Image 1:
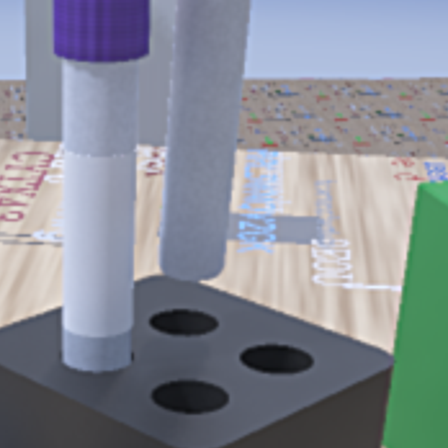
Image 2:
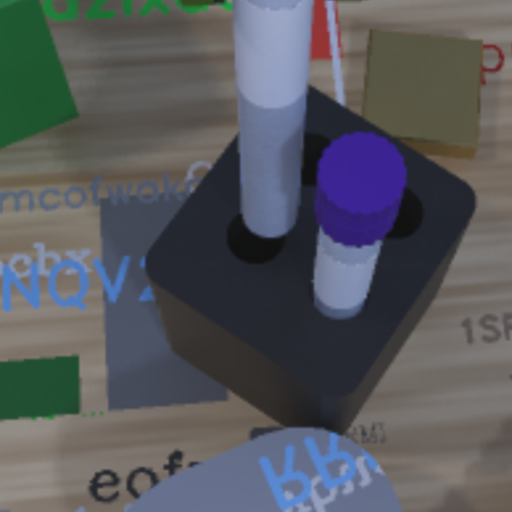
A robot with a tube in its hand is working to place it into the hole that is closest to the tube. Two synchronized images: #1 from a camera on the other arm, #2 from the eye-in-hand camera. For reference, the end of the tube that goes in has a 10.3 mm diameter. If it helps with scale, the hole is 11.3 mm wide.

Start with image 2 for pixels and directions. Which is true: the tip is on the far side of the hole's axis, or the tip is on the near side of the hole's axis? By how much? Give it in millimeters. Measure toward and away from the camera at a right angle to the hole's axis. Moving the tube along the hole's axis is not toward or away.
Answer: 1.0 mm to the far side
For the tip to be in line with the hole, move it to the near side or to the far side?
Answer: near side
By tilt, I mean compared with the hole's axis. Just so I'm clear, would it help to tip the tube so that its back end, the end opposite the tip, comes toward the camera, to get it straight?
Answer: Yes
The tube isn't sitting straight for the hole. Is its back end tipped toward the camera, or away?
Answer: Away
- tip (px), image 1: (190, 270)
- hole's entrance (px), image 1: (183, 322)
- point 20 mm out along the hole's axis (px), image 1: (190, 198)
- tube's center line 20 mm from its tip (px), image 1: (201, 138)
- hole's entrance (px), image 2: (255, 236)
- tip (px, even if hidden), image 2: (270, 213)
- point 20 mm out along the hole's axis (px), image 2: (254, 198)
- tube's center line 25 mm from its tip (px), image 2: (270, 155)
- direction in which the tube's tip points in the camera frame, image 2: [-0.05, 0.35, 0.94]
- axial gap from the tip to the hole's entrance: 9.8 mm
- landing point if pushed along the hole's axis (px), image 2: (270, 231)
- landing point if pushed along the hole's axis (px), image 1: (187, 329)
